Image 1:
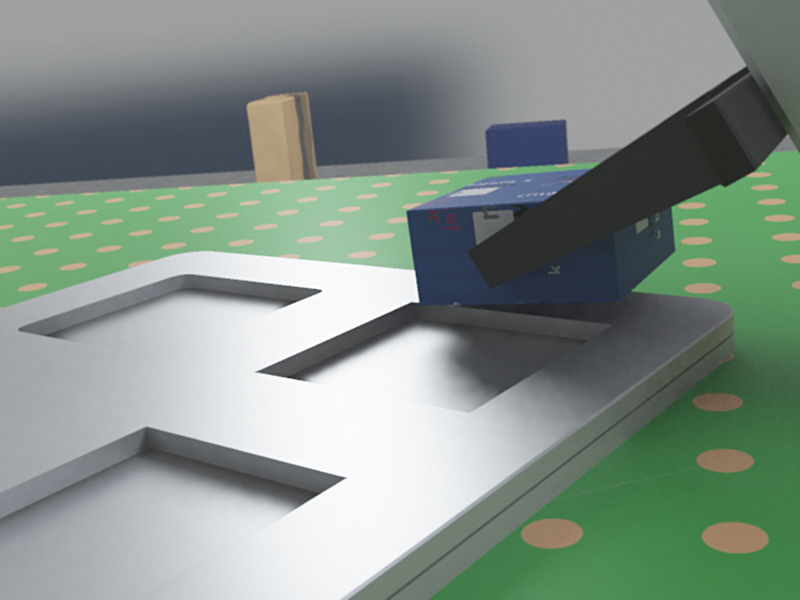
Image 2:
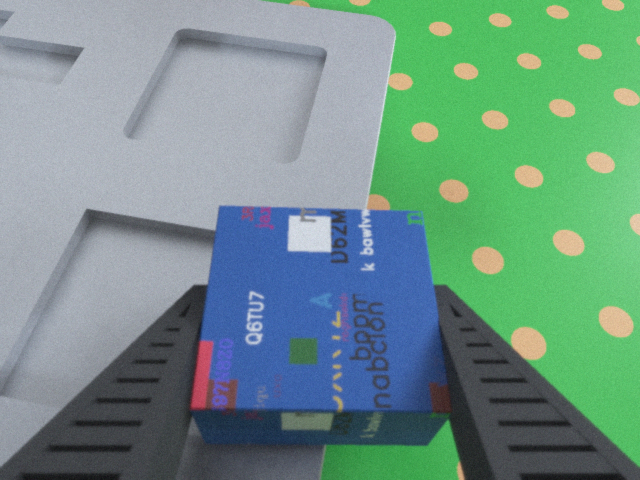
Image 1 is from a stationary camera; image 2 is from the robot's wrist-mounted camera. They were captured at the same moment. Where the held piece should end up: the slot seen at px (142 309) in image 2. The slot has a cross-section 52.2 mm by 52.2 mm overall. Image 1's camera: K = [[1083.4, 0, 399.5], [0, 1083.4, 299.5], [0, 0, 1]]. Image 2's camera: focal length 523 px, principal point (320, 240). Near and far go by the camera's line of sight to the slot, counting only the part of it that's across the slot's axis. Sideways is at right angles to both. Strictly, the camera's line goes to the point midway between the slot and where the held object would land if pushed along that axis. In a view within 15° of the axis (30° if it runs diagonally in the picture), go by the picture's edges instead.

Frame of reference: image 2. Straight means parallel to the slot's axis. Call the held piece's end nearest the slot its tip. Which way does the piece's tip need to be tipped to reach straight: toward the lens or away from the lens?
Away from the lens, by 3°.

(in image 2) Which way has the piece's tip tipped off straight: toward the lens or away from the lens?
Toward the lens, by 3°.

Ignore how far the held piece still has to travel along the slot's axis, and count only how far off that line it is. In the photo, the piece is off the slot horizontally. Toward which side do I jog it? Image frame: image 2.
The left side

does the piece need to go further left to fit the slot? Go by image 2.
yes

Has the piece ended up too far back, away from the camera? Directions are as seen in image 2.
No

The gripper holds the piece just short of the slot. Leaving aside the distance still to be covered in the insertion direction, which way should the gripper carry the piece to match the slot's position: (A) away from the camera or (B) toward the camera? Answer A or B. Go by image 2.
A

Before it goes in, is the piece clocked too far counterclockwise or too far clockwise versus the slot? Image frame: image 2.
counterclockwise

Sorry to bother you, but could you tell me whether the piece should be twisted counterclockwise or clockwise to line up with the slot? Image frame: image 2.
Clockwise

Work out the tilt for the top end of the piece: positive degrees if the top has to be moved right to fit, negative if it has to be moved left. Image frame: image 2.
-3°
